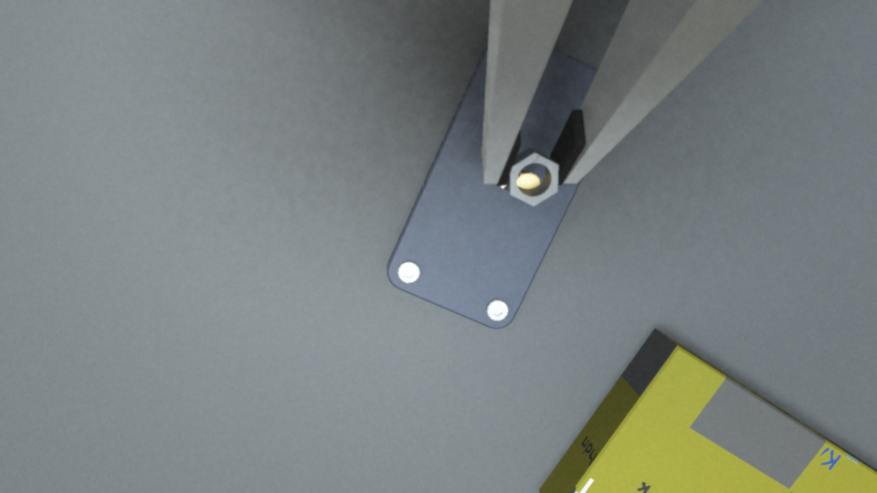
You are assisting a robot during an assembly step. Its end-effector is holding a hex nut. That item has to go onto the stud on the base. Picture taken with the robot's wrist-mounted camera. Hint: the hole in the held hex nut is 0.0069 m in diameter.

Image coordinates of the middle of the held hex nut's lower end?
[529, 173]
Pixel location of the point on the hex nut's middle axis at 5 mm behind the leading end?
[534, 179]
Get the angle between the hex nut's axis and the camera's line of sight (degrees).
19.9°
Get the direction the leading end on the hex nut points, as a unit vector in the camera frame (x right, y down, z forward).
[-0.07, -0.38, 0.92]
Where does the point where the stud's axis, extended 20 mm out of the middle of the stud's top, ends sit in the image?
[550, 196]
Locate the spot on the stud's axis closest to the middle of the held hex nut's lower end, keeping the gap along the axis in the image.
[531, 188]
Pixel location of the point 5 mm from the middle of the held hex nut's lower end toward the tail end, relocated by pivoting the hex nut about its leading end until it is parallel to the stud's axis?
[534, 174]
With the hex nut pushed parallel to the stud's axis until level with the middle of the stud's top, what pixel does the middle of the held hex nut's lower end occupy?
[525, 172]
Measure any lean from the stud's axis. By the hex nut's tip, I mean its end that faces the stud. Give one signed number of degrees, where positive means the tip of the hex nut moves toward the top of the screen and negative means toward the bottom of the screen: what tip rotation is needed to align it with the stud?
-11.9
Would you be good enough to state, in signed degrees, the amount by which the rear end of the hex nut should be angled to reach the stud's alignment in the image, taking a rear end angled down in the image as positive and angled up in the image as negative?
-11.9°
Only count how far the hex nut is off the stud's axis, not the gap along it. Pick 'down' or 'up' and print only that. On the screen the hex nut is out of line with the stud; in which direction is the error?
up
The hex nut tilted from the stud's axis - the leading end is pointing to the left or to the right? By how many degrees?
left, 0.8°
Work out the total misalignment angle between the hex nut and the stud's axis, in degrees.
12.0°
